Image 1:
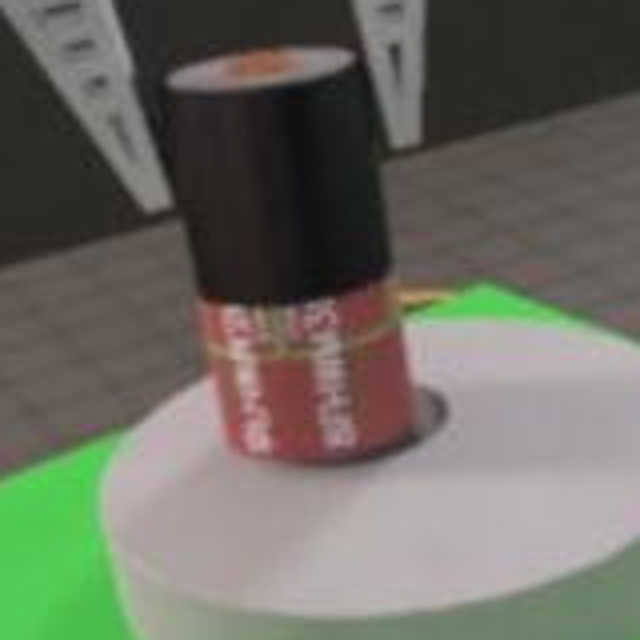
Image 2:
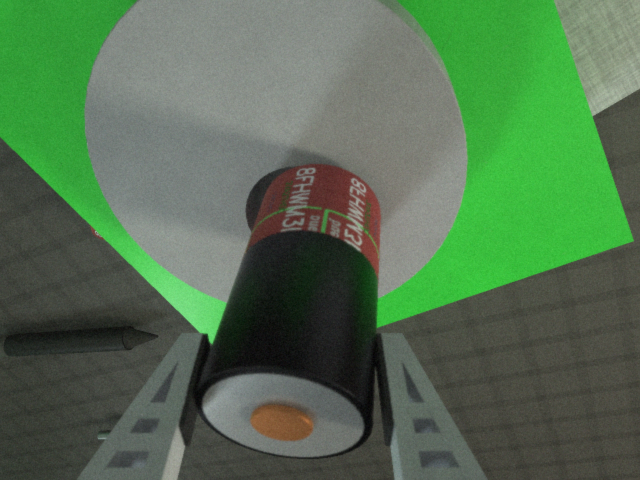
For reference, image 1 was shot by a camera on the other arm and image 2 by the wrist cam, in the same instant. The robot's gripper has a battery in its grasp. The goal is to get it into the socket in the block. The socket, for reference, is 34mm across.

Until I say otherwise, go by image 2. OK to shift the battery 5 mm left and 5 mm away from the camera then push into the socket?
Not yet. Tilt the battery's rear end 5° toward the camera, pivoting on its tip. Then make that move, and slide it straight in.
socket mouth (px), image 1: [352, 420]
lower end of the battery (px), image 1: [321, 425]
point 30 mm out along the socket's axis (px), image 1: [327, 260]
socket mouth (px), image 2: [303, 219]
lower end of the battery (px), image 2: [321, 213]
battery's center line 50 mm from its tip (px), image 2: [292, 368]
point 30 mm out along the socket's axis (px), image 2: [283, 288]
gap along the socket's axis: 2 mm
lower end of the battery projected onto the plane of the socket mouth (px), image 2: [322, 210]
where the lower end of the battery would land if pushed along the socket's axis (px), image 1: [322, 433]
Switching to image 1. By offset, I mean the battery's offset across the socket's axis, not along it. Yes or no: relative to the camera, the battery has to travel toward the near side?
No
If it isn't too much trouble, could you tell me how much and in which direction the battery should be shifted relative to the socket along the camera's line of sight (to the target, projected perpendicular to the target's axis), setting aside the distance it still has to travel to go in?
3 mm away from the camera
